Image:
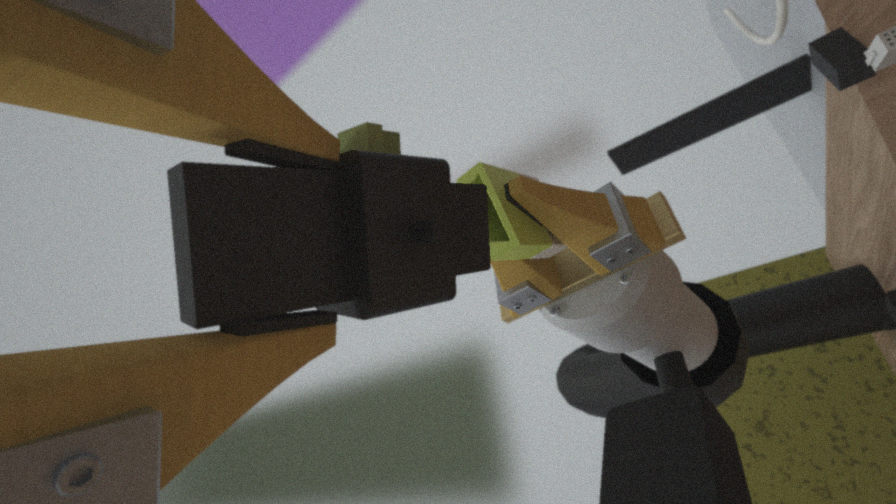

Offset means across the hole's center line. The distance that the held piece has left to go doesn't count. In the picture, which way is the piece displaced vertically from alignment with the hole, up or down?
Down

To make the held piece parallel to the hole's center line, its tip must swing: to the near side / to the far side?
Far side

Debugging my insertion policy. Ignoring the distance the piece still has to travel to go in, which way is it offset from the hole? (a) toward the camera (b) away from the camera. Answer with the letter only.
a

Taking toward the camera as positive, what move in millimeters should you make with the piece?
-7.7 mm

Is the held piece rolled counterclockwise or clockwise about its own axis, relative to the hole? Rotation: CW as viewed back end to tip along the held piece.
Clockwise

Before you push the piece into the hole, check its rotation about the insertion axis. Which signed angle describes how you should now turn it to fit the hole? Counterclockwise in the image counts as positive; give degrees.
+27°

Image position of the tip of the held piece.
(481, 227)

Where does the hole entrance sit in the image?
(486, 210)

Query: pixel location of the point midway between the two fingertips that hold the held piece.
(328, 242)

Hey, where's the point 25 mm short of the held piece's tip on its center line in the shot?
(421, 231)

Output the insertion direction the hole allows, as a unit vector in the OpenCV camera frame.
[0.61, -0.01, 0.79]

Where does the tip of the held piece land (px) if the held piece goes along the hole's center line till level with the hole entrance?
(503, 228)

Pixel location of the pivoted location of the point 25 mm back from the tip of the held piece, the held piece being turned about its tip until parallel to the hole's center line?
(430, 224)

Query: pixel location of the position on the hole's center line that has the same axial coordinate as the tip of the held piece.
(463, 208)
